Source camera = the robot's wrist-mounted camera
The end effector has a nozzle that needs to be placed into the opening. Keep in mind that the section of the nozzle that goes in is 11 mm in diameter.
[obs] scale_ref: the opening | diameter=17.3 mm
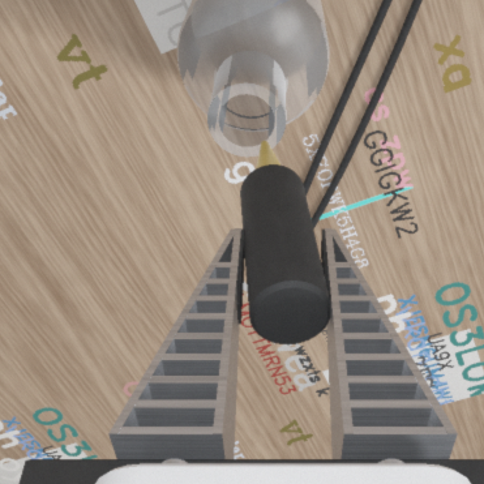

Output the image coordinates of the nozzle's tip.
[264, 143]

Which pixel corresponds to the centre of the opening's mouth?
[246, 121]

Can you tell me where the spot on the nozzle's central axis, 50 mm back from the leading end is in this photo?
[278, 234]

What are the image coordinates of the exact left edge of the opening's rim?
[218, 118]

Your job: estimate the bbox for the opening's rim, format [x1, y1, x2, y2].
[218, 94, 274, 146]

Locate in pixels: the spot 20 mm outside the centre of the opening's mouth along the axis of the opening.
[243, 149]

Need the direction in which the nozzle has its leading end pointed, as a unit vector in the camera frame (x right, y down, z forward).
[-0.09, -0.58, 0.81]

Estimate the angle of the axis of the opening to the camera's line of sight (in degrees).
24 degrees

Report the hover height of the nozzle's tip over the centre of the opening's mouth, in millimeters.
9.5 mm

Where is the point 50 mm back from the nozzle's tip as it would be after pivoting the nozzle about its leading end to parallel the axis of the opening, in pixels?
[260, 234]

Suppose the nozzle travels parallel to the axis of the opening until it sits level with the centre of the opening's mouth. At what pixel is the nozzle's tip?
[265, 130]

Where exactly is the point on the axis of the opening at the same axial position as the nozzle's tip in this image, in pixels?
[245, 134]

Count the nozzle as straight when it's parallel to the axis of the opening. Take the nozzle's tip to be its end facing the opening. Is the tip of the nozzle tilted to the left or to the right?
The tip is tilted to the left.

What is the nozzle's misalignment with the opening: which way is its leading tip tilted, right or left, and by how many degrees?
Left, 5 degrees

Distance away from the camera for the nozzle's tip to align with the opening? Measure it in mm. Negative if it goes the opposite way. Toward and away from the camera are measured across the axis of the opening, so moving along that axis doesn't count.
-2.5

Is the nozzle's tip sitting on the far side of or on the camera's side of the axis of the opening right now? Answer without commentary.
Far side
